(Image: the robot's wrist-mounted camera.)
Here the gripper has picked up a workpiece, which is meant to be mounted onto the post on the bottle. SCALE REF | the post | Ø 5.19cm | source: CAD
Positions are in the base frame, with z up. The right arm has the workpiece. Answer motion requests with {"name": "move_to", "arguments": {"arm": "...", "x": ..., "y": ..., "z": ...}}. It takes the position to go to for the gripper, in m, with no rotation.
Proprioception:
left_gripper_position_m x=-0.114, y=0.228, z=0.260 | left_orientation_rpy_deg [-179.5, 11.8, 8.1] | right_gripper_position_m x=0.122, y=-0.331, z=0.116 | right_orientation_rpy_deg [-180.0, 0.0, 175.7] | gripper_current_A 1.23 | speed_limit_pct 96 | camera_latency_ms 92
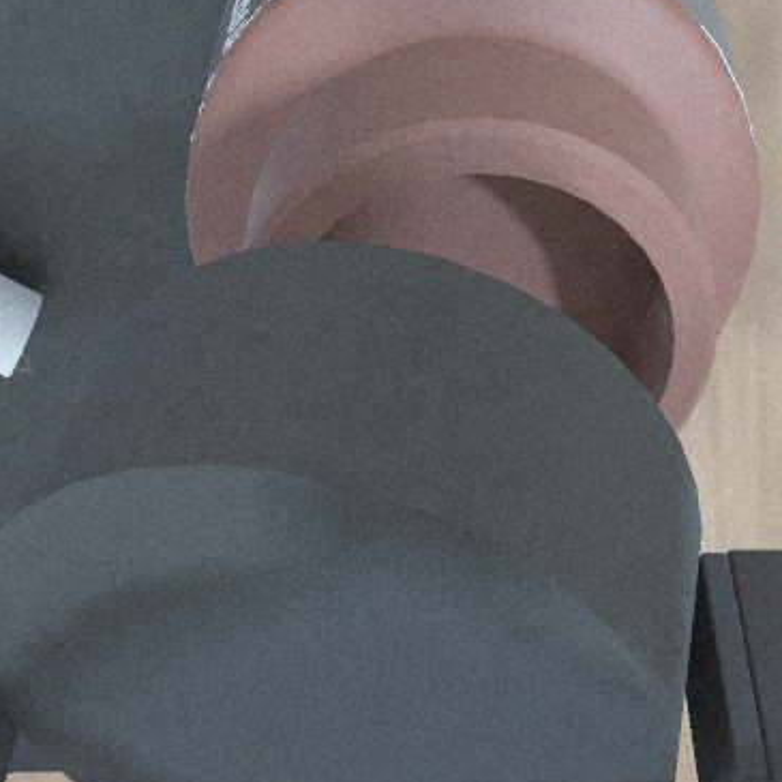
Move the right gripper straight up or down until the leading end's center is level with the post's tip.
{"name": "move_to", "arguments": {"arm": "right", "x": 0.122, "y": -0.331, "z": 0.091}}
